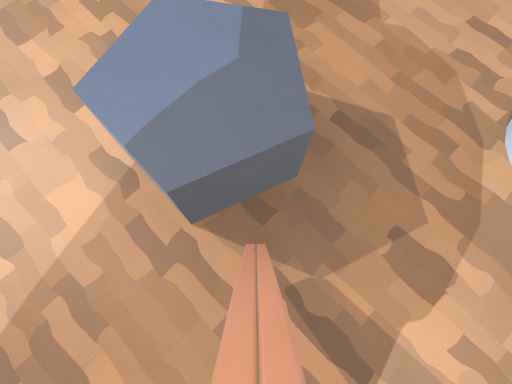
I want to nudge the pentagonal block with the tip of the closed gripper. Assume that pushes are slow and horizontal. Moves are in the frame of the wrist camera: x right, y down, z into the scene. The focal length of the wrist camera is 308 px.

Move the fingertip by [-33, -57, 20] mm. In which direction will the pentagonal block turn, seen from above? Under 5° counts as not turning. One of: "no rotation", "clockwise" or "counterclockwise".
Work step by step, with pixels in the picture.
The push goes from [255, 256] to [179, 117].
In the picture, it goes mostly up.
The center of mass is at [208, 110]. Projected to the push's height, it's at [210, 118].
The push's line passes left of the center of mass.
Pushing up, left of the center of mass, turns it clockwise.
Answer: clockwise

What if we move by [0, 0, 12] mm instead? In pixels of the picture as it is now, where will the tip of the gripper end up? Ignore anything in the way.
[255, 250]

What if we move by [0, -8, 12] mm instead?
[255, 232]

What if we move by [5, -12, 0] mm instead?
[267, 224]

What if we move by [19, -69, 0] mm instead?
[305, 70]
